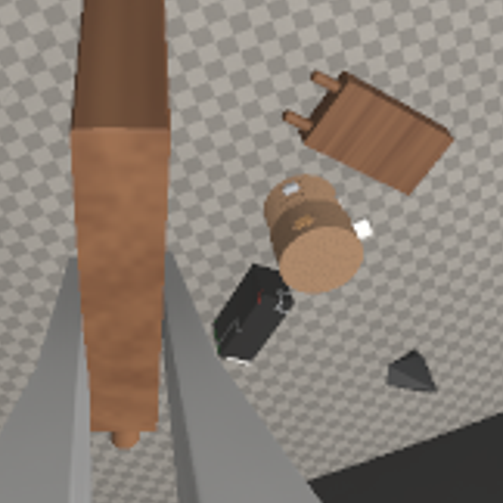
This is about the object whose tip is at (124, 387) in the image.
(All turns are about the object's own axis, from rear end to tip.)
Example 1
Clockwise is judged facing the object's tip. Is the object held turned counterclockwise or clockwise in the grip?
counterclockwise
